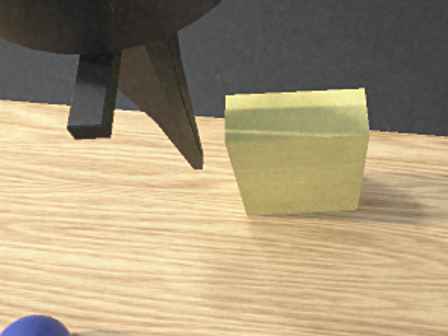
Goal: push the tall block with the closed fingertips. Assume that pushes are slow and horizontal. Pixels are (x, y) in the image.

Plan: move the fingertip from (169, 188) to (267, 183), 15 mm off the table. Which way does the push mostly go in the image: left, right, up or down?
right

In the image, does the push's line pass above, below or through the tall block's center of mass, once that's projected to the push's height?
Through it

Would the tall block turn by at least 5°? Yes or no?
No
